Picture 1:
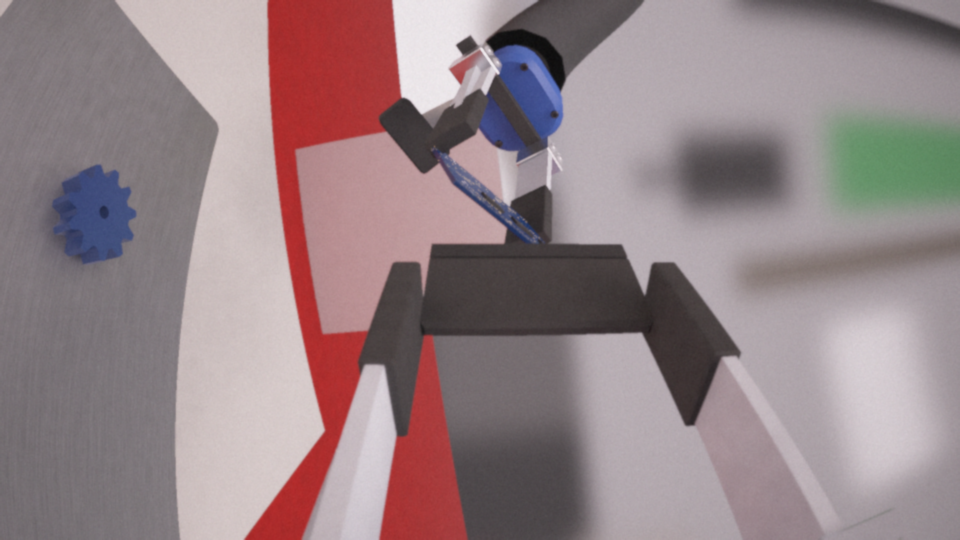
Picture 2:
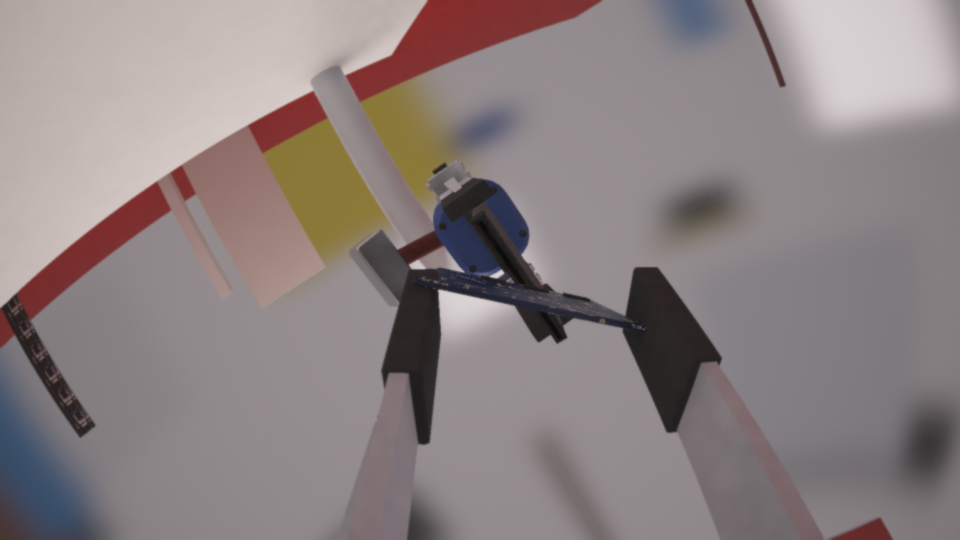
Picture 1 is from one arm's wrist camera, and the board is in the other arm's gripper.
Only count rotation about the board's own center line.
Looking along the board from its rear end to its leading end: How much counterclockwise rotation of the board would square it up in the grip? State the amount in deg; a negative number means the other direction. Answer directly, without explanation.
12.6
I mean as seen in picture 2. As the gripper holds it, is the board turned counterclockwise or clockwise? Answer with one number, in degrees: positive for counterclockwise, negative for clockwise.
-12.6
